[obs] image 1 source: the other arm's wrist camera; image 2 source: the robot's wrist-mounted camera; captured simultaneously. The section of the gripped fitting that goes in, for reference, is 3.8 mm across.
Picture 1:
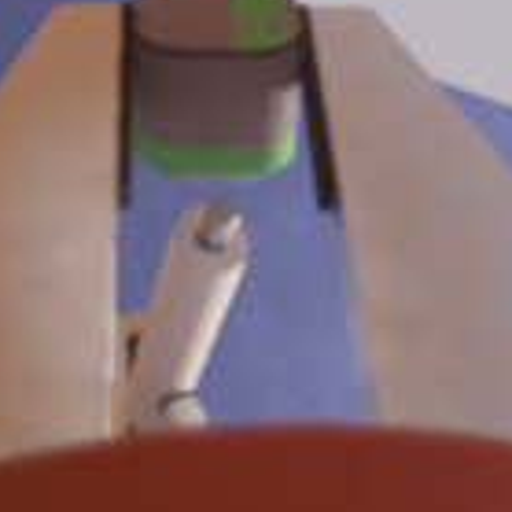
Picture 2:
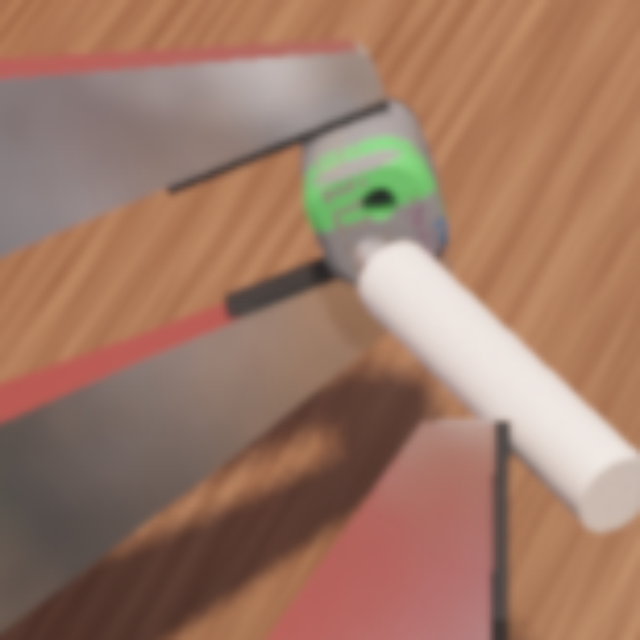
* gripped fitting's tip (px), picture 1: [221, 210]
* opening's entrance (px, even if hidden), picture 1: [235, 139]
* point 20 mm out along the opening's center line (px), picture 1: [229, 288]
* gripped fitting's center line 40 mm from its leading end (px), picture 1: [162, 375]
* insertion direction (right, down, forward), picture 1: [0.01, -0.90, -0.43]
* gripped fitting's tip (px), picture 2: [368, 253]
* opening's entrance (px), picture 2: [379, 204]
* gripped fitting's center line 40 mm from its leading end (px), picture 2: [564, 443]
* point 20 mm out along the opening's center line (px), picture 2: [392, 293]
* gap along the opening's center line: 7.6 mm
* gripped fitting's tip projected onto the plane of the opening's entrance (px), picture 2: [364, 220]
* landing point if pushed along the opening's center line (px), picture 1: [223, 151]

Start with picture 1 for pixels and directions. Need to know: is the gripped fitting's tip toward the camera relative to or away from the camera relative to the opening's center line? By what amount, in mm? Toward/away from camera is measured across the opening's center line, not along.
toward, 2.4 mm

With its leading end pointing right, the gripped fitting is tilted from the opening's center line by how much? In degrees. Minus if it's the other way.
9.6

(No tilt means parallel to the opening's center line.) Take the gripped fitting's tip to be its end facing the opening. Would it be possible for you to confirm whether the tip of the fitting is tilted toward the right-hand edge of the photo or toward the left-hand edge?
It is tilted toward the right-hand edge.

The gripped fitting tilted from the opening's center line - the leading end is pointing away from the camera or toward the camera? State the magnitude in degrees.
toward, 21.4 degrees

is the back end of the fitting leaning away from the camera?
yes

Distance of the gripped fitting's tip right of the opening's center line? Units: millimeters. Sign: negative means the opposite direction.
-1.2
